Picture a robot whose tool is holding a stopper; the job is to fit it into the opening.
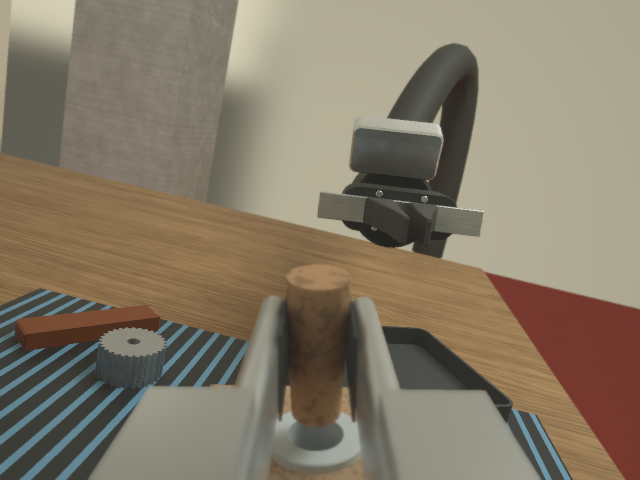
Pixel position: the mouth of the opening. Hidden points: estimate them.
(315, 433)
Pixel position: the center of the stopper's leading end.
(315, 410)
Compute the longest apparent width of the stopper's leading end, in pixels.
49 px
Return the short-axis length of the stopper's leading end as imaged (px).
32 px
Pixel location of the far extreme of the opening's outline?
(315, 417)
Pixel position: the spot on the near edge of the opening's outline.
(315, 451)
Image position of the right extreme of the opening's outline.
(343, 433)
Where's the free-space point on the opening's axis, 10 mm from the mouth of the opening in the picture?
(315, 402)
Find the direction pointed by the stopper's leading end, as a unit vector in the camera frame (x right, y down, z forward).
[-0.02, 0.95, 0.32]
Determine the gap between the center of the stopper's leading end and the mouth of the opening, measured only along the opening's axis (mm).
8.3 mm
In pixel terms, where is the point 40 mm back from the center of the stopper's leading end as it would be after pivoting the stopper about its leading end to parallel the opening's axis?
(317, 278)
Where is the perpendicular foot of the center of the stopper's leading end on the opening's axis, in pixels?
(315, 407)
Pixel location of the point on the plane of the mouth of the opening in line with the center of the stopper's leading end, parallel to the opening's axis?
(315, 436)
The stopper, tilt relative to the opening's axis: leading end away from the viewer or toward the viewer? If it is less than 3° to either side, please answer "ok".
Away
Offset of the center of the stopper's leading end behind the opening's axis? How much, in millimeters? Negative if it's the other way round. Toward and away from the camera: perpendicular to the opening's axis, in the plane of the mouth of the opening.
-1.5
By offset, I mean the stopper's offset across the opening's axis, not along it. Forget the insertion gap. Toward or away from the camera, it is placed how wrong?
Too much toward the camera
